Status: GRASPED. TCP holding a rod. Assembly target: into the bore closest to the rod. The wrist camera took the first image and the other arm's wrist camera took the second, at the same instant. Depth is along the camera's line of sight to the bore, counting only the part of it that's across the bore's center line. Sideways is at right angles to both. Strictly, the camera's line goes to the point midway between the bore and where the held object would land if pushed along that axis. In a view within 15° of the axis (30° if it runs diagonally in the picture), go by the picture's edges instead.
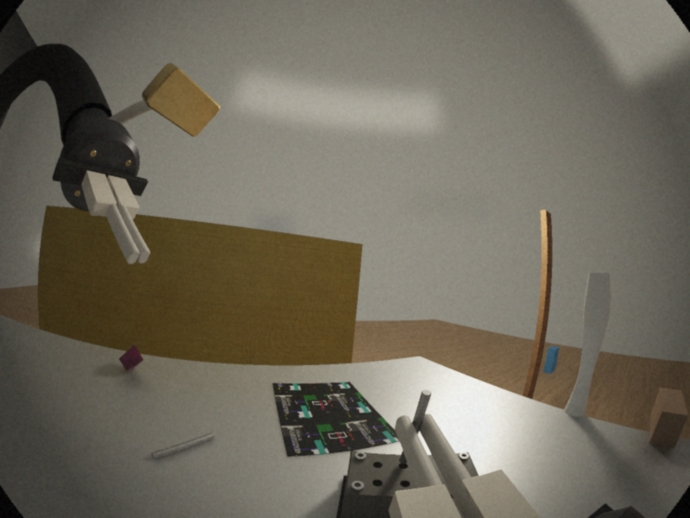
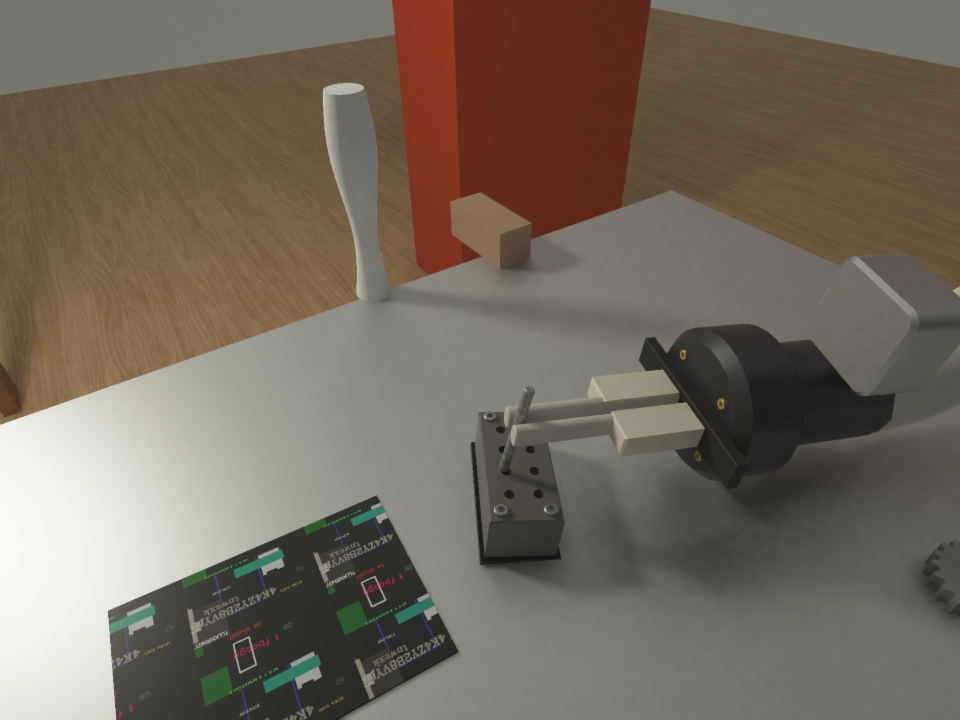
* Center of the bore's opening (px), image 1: [403, 465]
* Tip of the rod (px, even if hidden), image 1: [403, 460]
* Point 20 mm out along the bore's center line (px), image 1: [410, 439]
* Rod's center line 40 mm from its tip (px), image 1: [421, 408]
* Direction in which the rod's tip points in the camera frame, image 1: [-0.09, 0.98, 0.15]
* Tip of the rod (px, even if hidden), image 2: [503, 468]
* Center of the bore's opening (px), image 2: [506, 471]
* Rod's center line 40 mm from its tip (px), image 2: [524, 405]
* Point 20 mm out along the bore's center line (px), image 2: [510, 441]
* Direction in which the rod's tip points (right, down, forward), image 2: [-0.20, 0.78, 0.60]
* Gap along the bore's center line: 2.4 mm
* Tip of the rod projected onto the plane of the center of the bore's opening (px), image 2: [503, 471]
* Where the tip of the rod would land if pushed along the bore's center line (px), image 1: [402, 463]
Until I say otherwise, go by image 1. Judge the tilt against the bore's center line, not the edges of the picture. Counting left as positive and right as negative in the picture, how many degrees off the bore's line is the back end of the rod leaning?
-3°
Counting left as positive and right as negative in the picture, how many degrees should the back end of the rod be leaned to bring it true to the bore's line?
3°
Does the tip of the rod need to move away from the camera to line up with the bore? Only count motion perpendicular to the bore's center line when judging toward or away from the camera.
No
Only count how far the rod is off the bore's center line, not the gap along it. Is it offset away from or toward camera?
Away
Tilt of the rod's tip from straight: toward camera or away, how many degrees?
Away, 7°
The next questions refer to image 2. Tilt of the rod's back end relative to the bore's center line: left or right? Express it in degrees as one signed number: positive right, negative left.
7
